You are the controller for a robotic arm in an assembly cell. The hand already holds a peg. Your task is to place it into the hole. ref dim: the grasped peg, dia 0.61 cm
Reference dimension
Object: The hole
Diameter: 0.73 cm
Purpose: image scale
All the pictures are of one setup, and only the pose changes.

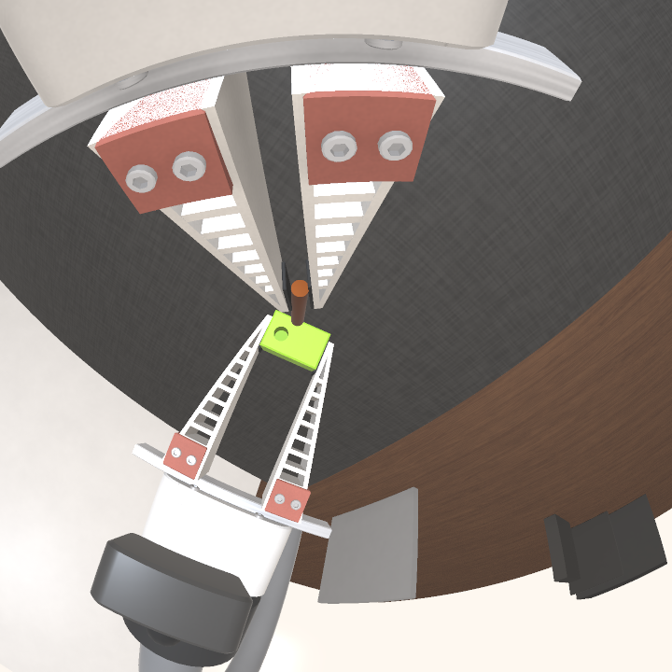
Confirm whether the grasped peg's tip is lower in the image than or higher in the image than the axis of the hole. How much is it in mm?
6 mm higher

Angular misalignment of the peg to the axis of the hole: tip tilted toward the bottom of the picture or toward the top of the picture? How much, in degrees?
2 degrees down
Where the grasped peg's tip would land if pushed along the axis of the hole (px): (296, 322)

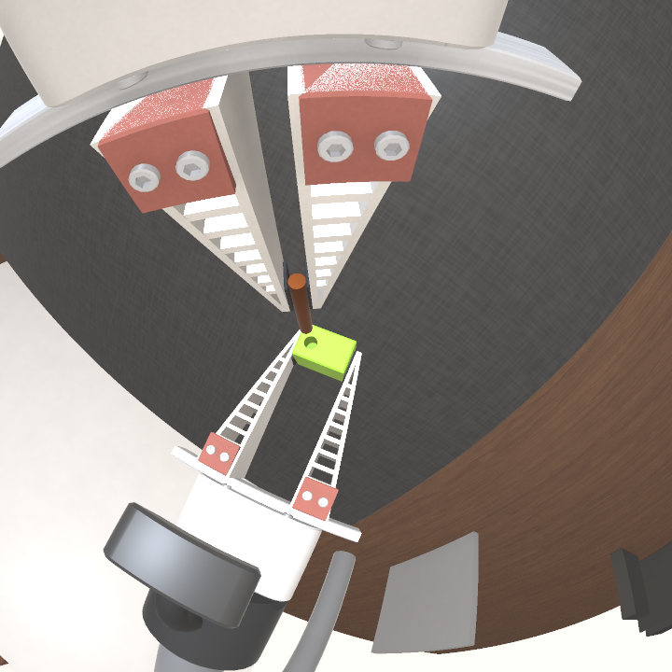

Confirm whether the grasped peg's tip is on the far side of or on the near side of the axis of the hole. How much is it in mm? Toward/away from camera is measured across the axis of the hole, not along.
0 mm
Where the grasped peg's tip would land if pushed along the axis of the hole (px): (311, 342)

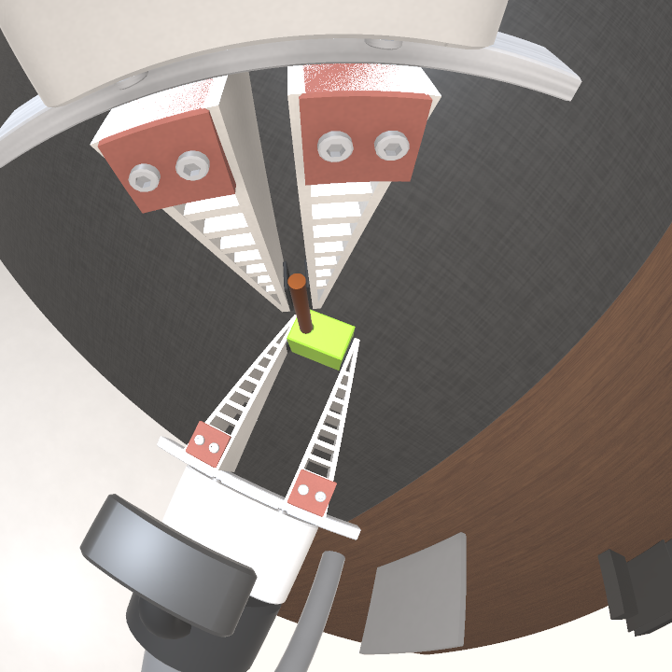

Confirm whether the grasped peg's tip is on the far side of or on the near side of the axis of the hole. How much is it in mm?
5 mm to the near side

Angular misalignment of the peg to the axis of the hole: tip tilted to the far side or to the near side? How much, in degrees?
0 degrees
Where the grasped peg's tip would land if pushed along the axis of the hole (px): (307, 336)

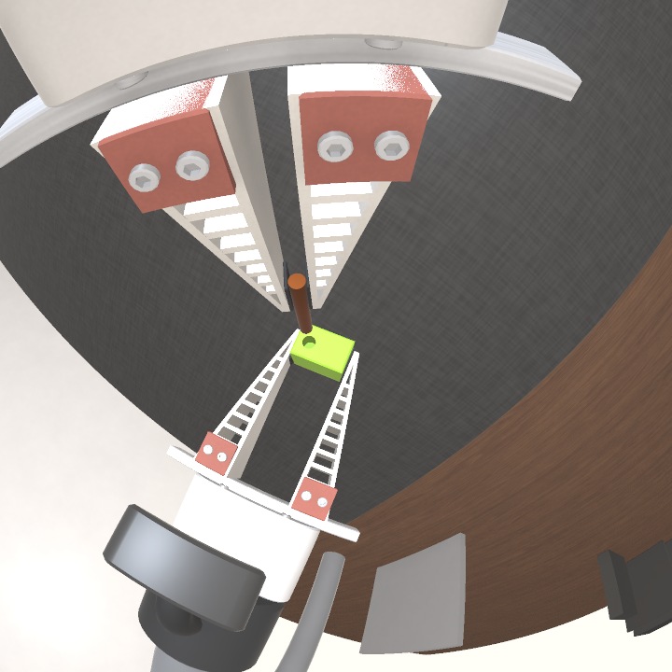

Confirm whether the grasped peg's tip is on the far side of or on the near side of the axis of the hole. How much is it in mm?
0 mm

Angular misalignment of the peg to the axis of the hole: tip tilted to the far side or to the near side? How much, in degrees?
0 degrees
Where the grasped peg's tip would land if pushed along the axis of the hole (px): (309, 342)

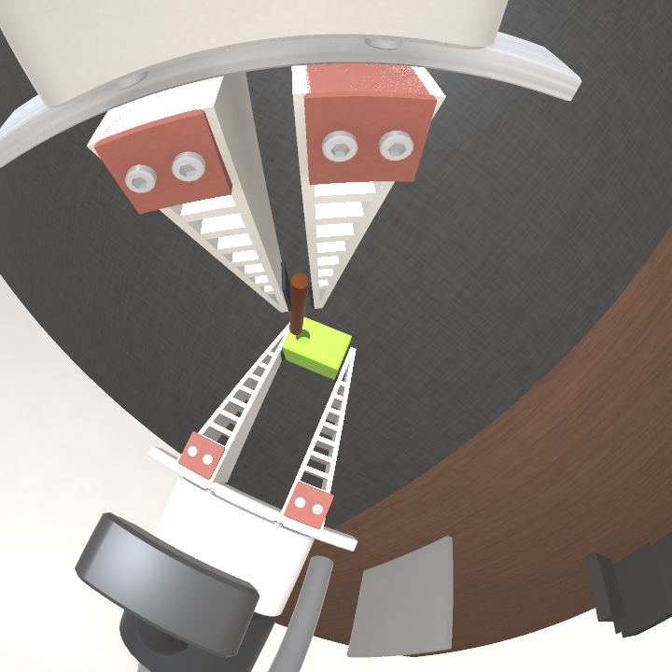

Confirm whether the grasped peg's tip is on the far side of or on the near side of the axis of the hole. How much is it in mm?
0 mm

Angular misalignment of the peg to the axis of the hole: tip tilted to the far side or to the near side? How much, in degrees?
0 degrees
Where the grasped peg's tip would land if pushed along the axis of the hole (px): (297, 336)

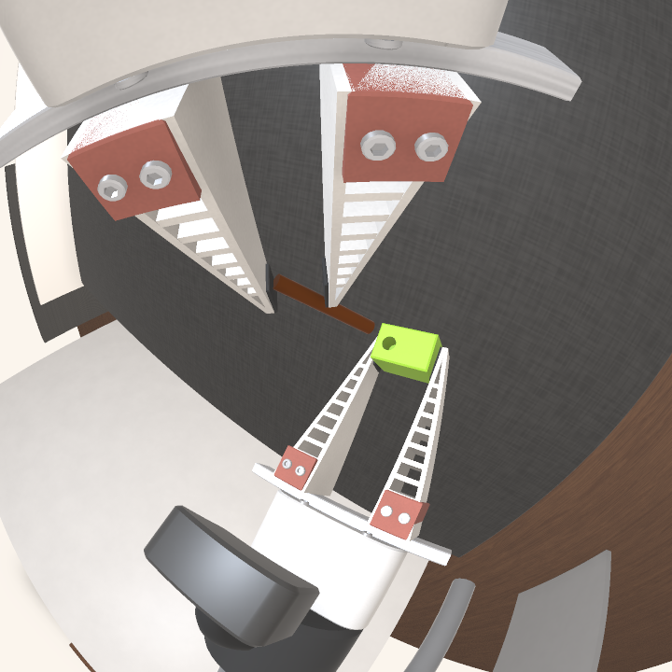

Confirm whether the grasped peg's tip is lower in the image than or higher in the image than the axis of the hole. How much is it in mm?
2 mm lower

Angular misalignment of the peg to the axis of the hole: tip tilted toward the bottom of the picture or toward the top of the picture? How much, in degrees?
6 degrees down
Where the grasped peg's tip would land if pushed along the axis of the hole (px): (385, 346)

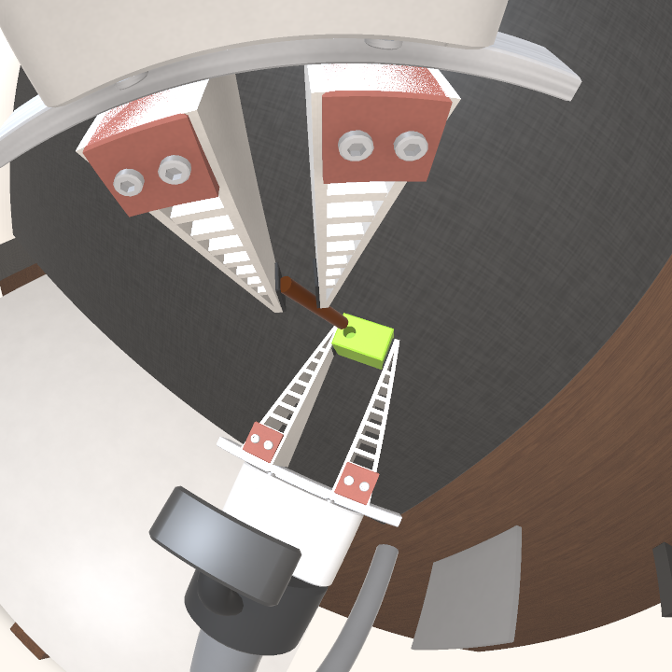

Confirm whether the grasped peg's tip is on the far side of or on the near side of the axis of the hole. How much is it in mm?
5 mm to the near side
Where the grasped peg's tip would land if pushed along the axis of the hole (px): (350, 341)

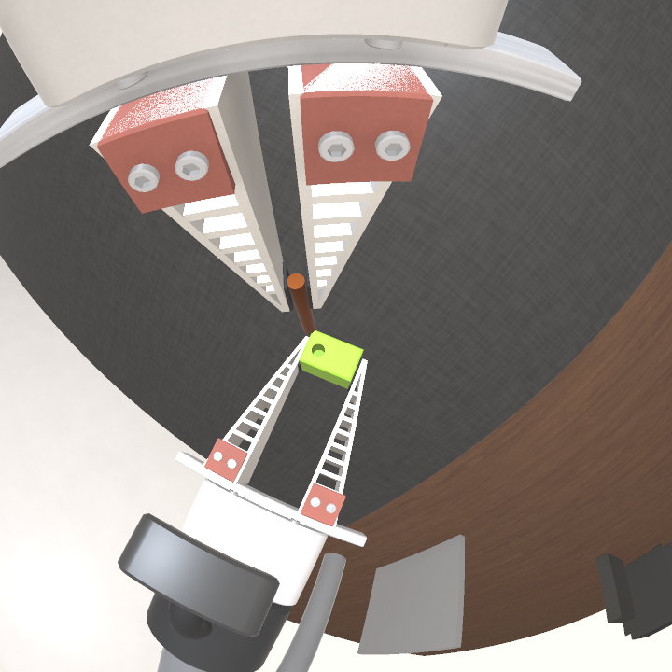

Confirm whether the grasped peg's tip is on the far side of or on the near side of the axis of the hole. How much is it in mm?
4 mm to the far side
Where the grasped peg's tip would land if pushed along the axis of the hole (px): (312, 343)
